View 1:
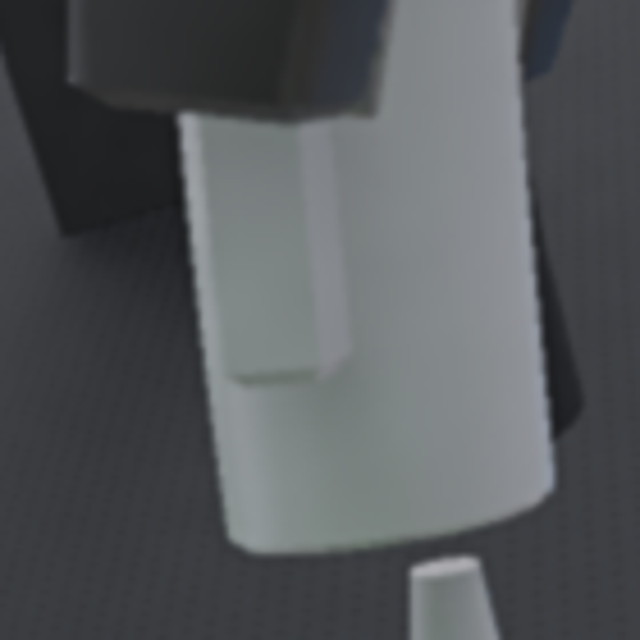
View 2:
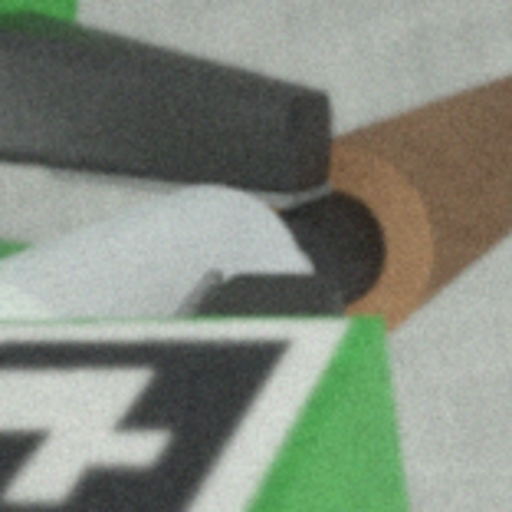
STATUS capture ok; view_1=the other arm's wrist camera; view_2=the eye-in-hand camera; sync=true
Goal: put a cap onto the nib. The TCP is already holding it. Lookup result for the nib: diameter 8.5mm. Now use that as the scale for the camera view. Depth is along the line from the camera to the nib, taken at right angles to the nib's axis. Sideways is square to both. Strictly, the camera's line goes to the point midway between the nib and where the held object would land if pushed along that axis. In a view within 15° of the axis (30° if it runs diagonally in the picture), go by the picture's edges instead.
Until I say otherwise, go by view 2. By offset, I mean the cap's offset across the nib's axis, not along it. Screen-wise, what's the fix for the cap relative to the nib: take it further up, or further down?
Take it further down on the screen.

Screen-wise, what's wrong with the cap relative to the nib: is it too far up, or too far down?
It's too far up on the screen.
